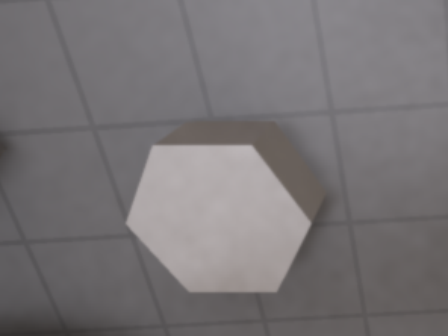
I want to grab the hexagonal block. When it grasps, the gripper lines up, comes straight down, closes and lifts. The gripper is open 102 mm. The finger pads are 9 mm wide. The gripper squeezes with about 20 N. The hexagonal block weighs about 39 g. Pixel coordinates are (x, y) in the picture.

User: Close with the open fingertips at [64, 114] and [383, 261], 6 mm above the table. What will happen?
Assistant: It's held firmly, and lifts cleanly.
